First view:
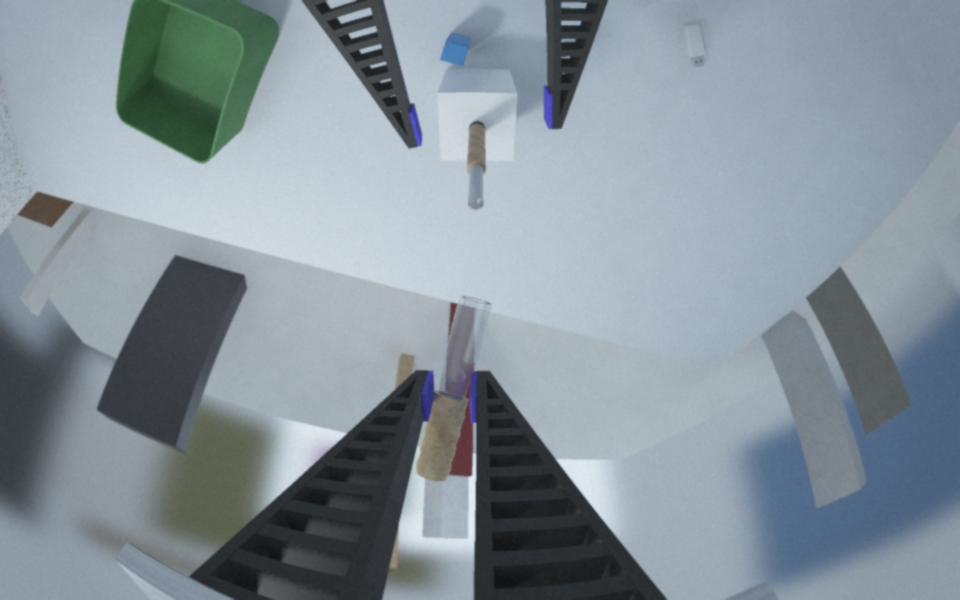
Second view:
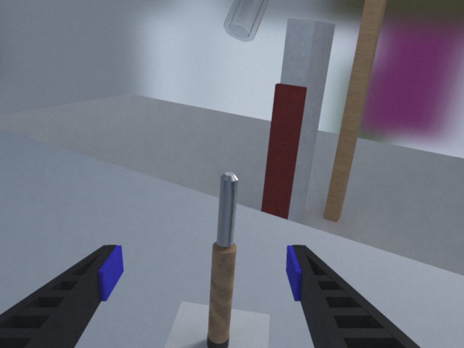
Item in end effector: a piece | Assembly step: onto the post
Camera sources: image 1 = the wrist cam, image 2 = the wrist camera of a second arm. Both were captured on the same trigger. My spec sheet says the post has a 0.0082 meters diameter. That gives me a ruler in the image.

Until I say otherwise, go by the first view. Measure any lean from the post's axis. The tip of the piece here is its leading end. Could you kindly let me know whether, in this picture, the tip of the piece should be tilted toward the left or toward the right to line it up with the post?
The tip should be tilted toward the left.
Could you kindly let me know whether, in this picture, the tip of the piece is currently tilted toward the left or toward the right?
The tip is tilted toward the right.
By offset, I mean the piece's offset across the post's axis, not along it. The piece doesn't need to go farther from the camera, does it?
No, it doesn't.
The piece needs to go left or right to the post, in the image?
Left
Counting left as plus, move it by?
0.8 mm
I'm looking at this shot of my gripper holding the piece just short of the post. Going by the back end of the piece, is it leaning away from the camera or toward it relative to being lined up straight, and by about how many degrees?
Away from the camera, 32°
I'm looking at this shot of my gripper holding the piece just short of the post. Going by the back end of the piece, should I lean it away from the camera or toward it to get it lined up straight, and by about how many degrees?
Toward the camera, 32°
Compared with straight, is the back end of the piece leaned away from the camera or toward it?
Away from the camera
